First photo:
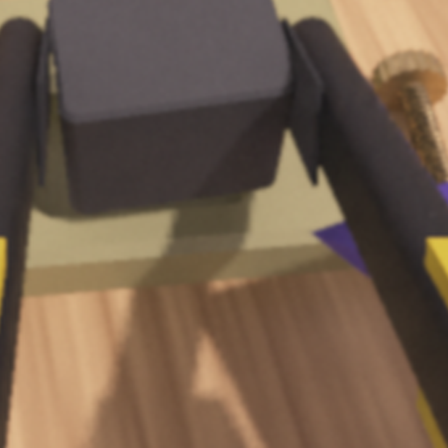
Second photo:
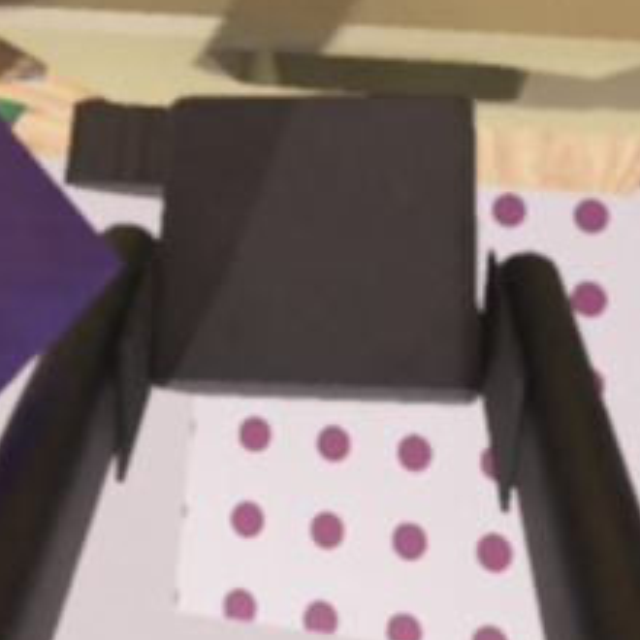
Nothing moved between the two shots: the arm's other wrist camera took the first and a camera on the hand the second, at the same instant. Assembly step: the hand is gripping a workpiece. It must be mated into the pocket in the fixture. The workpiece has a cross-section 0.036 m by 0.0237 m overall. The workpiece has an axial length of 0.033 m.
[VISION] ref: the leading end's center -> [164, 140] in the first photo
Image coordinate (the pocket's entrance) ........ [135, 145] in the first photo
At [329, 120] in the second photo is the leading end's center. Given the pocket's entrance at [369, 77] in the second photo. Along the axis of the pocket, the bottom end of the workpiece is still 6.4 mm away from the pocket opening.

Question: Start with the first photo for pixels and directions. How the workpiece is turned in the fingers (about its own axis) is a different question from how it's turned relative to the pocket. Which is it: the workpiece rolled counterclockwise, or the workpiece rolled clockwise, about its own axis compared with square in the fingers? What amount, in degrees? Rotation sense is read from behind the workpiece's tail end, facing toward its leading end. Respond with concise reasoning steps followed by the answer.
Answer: Across its leading end, its midline runs from [68, 153] to [258, 127]
Square in the fingers, that would run from [67, 141] to [260, 138]
So it's rolled about 7° counterclockwise
So: 7° counterclockwise
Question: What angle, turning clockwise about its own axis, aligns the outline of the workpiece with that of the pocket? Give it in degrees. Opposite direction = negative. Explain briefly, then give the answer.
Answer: Across its leading end, its midline runs from [68, 153] to [258, 127]
Matched to the pocket, that would run from [67, 150] to [259, 129]
So it's rolled about 2° counterclockwise
So: 2
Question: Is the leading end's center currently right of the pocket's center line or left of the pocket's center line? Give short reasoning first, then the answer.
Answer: Leading end at [164, 140], pocket at [135, 145]
Gap along the axis ≈ 6.4 mm
Pushed straight in, it lands at [161, 161]
Its miss has a component of 27.7 px right
Scale that way ≈ 5.49 px/mm
Offset = 27.7 / 5.49 = 5.0 mm
So: Right
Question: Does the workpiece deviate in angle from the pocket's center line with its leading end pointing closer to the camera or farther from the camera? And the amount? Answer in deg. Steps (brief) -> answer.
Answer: Leading end at [164, 140]
30 mm back along its center line: [167, 47]
If it were straight, that would be at [175, 27]
The difference has a component of 19.6 px closer to the camera
At about 4.91 px/mm, that's 19.6 / 4.91 = 4.0 mm
Its tail end leans asin(4.0 / 30) = 8° that way, so its leading end points farther from the camera
So: 8° farther
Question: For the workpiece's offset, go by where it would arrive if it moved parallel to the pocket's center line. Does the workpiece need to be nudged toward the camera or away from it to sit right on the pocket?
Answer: Away from it
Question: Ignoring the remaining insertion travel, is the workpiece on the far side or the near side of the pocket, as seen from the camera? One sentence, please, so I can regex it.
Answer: It is on the near side.
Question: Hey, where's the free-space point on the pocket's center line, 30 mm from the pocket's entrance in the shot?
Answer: [143, 37]
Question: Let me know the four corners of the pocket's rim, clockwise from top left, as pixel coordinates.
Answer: [26, 94], [225, 80], [254, 202], [33, 220]
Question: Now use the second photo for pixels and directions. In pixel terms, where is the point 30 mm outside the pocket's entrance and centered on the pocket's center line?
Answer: [352, 317]
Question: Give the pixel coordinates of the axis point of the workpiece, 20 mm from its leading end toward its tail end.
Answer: [324, 283]
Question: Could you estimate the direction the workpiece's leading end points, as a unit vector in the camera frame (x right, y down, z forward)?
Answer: [0.04, -0.94, 0.34]
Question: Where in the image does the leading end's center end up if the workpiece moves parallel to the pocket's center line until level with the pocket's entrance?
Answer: [333, 69]
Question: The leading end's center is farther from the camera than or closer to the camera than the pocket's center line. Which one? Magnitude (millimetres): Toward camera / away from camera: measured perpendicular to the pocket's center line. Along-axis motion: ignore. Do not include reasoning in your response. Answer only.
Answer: 3.2 mm closer
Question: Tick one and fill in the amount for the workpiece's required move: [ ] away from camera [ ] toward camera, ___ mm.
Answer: Away from camera, 3.2 mm
